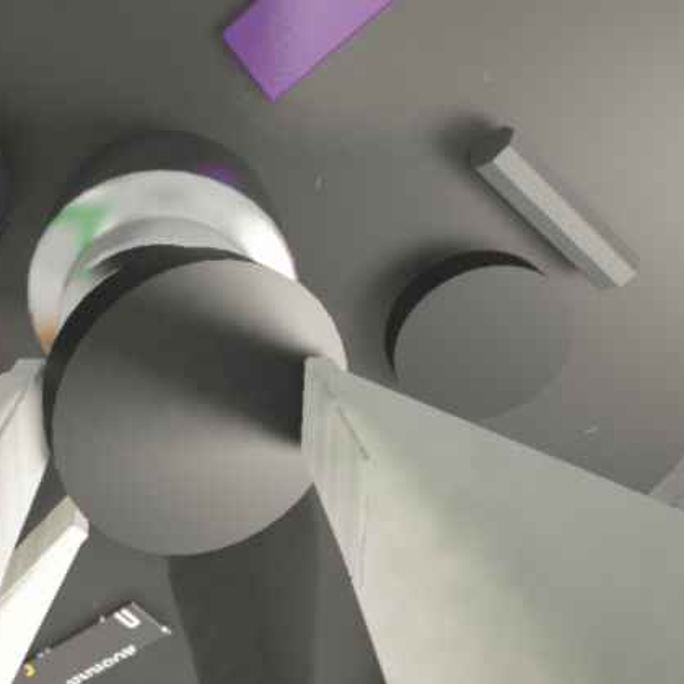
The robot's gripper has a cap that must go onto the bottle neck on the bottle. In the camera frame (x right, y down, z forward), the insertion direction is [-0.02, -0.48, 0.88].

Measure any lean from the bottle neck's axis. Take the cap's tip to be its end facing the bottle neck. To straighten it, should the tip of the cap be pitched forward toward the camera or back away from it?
The tip should be pitched forward toward the camera.
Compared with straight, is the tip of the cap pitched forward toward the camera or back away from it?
The tip is pitched back away from the camera.
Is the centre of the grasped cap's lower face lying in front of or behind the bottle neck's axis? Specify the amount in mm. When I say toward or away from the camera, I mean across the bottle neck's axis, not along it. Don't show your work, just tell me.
In front, 5.1 mm
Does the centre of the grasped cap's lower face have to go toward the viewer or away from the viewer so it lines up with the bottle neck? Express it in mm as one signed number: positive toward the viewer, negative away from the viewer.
-5.1
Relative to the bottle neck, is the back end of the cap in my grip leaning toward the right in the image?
Yes
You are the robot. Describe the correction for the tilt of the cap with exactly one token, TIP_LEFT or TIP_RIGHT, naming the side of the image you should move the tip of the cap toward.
TIP_RIGHT
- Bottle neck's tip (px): (162, 339)
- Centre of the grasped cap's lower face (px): (186, 389)
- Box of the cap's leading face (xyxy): [39, 246, 312, 518]
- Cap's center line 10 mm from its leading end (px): (208, 412)
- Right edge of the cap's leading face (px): (313, 373)
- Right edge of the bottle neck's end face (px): (264, 340)
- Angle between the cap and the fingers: 20°
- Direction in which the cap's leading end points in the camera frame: [-0.35, -0.29, 0.89]
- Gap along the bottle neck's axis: 26.6 mm
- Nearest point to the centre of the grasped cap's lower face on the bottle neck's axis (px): (160, 414)
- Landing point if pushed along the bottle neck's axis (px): (184, 318)
